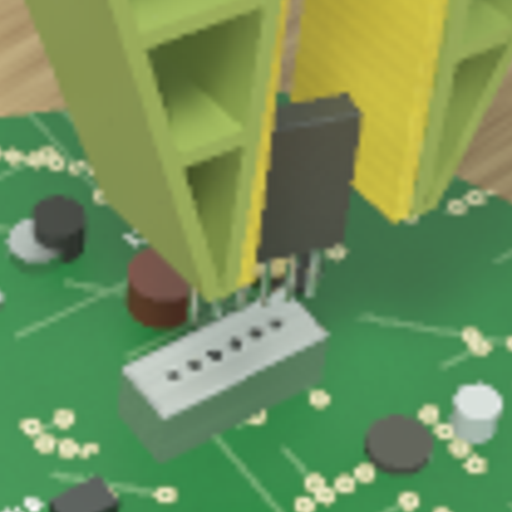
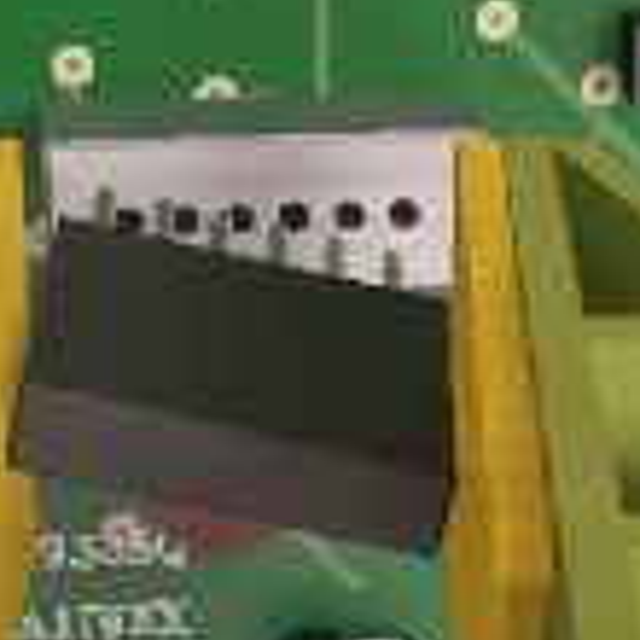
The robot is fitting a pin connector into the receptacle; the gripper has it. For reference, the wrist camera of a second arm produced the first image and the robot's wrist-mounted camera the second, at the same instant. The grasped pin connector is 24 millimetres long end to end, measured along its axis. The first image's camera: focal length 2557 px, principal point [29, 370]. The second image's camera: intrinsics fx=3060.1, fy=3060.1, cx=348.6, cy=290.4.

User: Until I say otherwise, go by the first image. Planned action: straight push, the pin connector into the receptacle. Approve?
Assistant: No. Tilt the pin connector's rear end 8 degrees towards the camera, pivoting on its tip. Turn it 13 degrees counterclockwise, as seen from its rear end. Shift the pin connector 2.1 mm left and 0.5 mm away from the camera. Then slide it straight in.
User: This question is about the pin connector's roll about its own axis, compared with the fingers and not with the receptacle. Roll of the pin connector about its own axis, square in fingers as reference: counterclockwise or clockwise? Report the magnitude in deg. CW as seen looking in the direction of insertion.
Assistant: clockwise, 13 degrees
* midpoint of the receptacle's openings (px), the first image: [225, 349]
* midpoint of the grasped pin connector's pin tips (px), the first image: [251, 307]
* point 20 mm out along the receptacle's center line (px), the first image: [240, 220]
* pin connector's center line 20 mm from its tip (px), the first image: [271, 151]
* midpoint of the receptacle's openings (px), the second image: [266, 219]
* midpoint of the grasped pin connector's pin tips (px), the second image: [250, 228]
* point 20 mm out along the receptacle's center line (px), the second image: [303, 351]
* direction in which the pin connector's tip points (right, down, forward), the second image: [0.00, -0.39, 0.92]
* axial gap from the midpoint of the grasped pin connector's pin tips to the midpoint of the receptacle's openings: 7.8 mm
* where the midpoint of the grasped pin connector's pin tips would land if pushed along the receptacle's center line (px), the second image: [239, 183]
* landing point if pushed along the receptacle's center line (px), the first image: [245, 355]
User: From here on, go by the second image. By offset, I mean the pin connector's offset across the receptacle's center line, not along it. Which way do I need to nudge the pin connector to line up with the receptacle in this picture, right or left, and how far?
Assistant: Right, 0.8 mm
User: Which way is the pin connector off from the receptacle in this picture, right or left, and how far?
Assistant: Left, 0.8 mm
